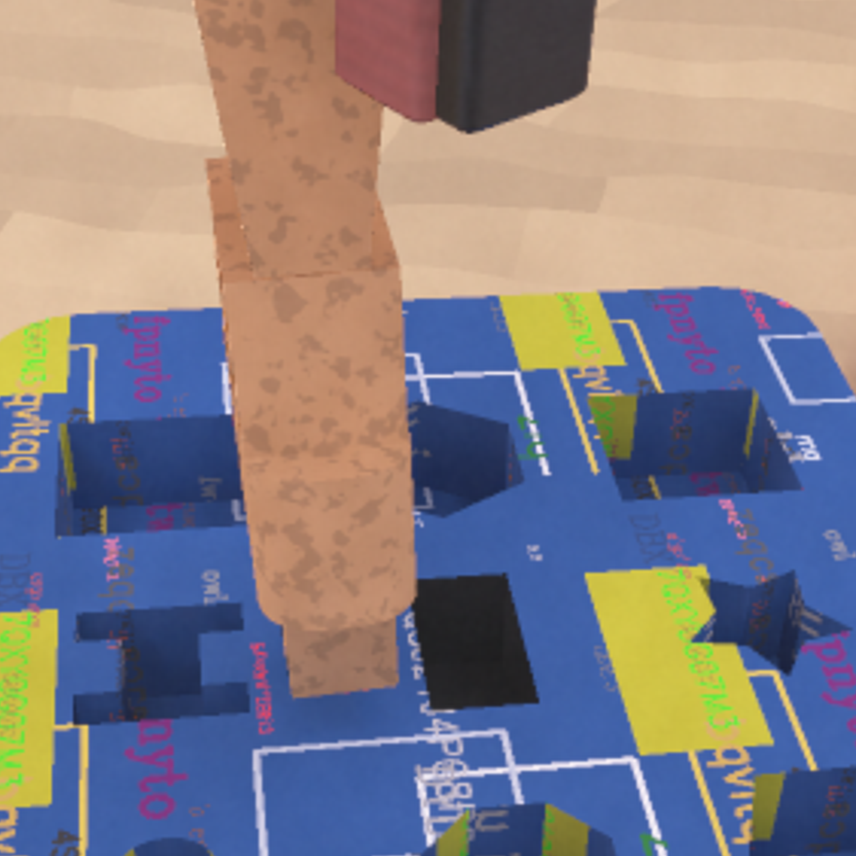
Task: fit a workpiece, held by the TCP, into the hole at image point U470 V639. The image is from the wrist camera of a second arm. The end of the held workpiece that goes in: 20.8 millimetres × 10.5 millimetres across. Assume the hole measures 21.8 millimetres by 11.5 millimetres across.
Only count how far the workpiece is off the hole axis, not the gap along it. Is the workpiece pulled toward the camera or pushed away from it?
pulled
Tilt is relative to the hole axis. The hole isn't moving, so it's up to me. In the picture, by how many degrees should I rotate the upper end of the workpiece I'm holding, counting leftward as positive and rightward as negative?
-2°
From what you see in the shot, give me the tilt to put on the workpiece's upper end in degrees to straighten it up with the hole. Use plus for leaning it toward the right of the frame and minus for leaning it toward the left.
2°
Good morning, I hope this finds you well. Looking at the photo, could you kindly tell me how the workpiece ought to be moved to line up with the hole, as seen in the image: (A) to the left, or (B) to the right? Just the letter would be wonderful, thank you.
B
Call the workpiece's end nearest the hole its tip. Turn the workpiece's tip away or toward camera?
away
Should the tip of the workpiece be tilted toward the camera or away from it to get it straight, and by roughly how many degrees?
Away from the camera, 2°
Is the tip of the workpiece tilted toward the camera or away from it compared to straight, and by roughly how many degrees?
Toward the camera, 2°
